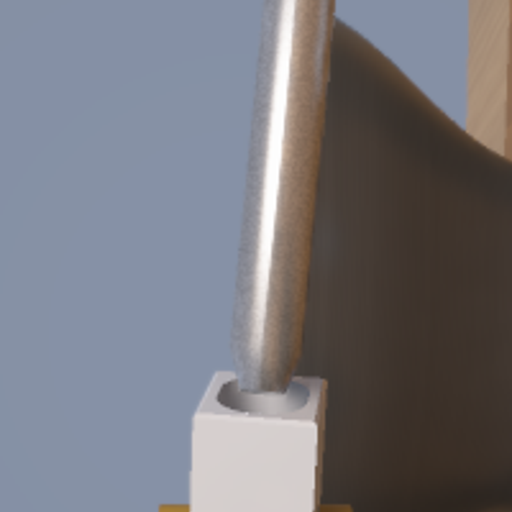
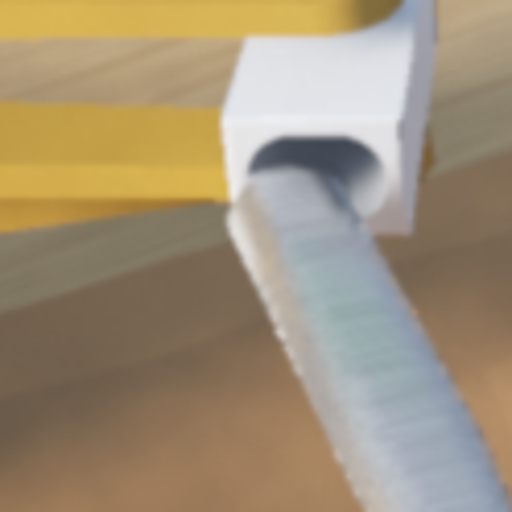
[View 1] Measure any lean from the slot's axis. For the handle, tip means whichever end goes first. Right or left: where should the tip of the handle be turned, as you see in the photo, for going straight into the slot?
right

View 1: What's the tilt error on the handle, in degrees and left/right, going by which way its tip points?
3° left

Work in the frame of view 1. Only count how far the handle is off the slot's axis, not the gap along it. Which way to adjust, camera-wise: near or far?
Far.

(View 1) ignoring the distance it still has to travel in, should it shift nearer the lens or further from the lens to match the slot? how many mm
further from the lens, 3.2 mm

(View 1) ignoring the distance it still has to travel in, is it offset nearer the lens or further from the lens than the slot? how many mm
nearer the lens, 3.2 mm

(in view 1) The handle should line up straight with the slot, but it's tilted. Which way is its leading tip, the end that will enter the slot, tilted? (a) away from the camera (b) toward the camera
b

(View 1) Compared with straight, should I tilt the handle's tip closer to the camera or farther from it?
Farther from the camera.
